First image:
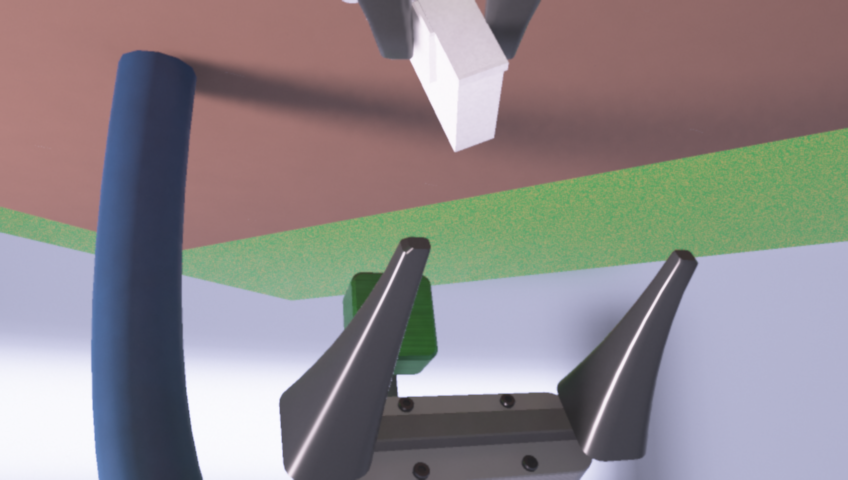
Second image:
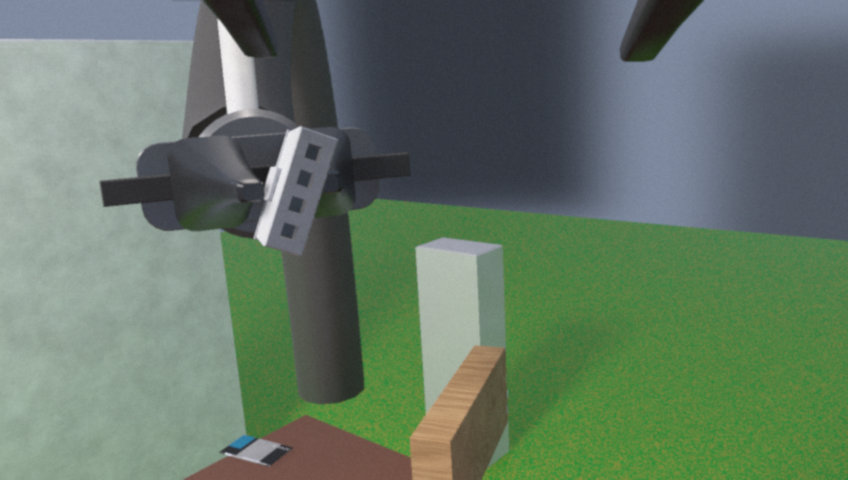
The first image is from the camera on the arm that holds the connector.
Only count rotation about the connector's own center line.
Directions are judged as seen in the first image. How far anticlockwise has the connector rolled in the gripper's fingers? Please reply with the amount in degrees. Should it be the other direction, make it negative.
24
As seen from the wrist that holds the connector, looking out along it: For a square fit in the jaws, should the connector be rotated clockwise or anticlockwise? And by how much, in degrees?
24° clockwise
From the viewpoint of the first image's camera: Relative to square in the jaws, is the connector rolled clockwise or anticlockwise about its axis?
anticlockwise
